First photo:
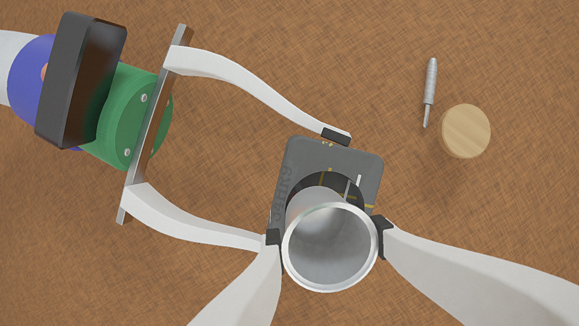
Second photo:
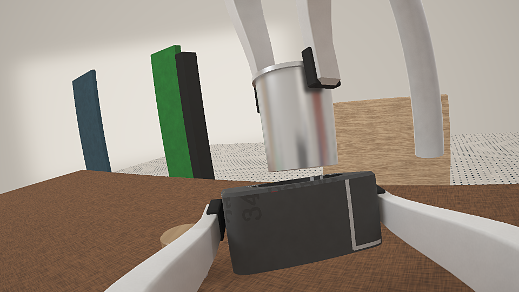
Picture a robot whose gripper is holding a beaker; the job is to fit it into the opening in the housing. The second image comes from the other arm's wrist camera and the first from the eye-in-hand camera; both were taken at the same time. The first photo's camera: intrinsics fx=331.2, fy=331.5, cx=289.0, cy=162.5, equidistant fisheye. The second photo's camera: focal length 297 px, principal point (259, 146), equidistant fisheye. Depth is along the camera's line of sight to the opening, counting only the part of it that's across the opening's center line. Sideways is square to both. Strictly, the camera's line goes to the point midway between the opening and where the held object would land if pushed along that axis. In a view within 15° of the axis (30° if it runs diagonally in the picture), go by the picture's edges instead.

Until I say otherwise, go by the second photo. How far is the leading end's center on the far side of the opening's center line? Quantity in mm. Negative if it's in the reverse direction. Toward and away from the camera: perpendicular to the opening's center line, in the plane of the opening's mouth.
-4.0
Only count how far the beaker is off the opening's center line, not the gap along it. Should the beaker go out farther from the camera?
Yes
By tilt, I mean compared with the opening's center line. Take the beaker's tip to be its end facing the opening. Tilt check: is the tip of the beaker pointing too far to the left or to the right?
left
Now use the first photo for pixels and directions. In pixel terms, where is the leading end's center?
(316, 216)
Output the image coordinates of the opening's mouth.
(325, 211)
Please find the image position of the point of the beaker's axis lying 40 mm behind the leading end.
(330, 248)
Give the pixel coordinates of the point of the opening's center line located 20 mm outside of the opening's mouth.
(332, 222)
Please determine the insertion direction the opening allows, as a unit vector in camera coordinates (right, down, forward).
[-0.05, -0.11, 0.99]
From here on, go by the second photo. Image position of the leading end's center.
(303, 168)
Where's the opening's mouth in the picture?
(296, 180)
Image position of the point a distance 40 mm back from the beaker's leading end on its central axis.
(292, 80)
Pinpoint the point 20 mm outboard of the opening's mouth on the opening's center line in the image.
(290, 136)
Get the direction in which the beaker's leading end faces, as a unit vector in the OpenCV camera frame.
[0.10, 0.99, -0.11]
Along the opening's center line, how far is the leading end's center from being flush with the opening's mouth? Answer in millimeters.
5.0 mm
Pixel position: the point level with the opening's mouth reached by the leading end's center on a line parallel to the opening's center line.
(304, 179)
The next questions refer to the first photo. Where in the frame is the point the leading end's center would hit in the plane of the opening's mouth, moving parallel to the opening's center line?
(315, 213)
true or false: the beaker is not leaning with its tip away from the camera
true
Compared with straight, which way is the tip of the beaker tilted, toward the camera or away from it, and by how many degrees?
Toward the camera, 2°
